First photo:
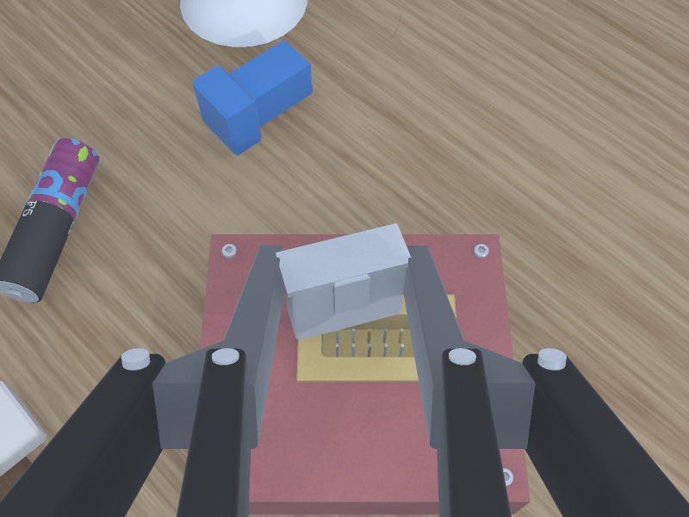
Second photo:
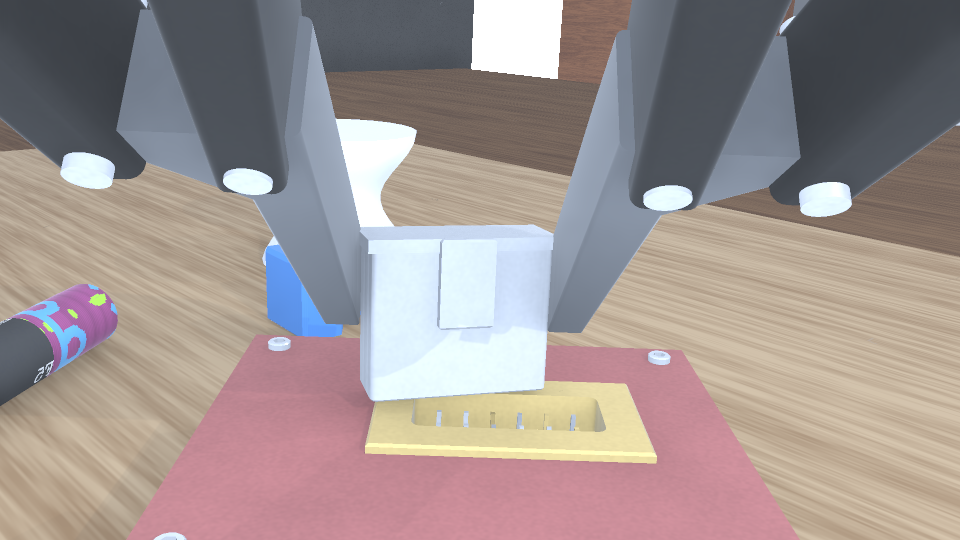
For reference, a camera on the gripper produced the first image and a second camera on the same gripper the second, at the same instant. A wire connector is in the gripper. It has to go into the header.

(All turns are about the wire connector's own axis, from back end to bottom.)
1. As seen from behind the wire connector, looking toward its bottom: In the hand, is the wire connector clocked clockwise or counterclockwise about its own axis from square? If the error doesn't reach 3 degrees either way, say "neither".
Counterclockwise
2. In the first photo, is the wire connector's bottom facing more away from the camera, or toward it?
Away
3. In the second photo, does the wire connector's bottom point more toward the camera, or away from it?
Away
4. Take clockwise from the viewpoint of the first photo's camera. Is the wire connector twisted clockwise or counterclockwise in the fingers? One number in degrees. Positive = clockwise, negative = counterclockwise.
-16
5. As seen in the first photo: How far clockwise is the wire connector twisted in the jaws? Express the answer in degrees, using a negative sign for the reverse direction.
-16
